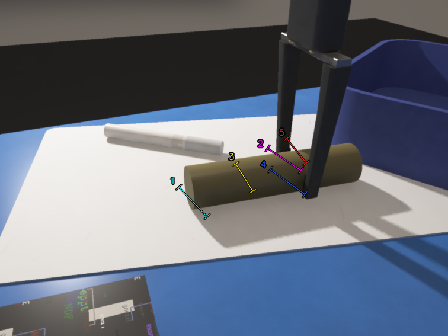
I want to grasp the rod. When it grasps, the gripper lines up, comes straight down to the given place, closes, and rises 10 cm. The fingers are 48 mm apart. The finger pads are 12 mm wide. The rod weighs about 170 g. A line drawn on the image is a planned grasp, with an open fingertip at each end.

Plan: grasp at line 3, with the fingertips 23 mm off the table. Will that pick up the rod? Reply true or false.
true
